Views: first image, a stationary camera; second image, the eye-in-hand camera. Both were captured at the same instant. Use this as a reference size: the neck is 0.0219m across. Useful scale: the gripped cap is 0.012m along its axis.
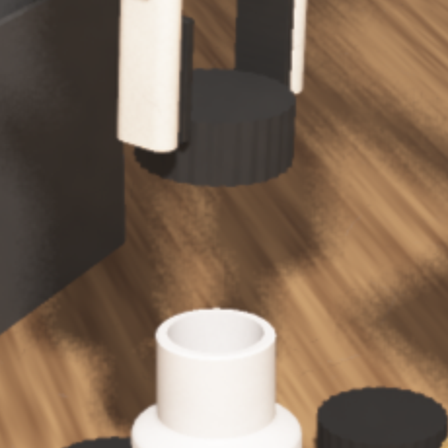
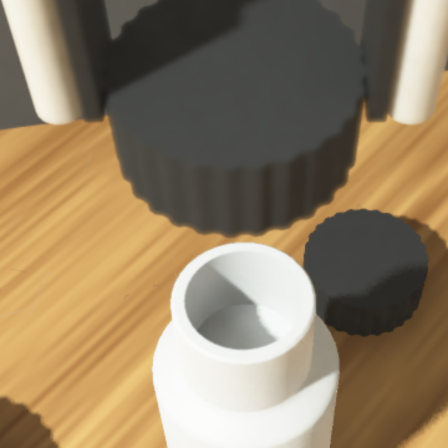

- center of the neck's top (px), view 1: (215, 332)
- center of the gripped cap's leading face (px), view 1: (213, 156)
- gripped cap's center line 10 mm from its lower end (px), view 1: (215, 104)
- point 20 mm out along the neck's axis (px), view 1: (214, 230)
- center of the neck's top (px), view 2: (243, 298)
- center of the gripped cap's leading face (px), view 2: (237, 139)
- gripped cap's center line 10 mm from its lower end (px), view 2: (235, 78)
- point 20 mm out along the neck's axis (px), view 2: (239, 214)
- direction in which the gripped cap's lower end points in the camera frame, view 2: [0.00, 0.56, 0.83]
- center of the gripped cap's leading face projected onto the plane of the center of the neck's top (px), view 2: (243, 297)
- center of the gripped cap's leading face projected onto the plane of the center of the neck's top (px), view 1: (215, 332)
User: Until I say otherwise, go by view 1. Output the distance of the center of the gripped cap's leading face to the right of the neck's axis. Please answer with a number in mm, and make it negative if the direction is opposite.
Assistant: 0
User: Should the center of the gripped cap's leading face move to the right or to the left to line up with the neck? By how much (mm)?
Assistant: 0 mm
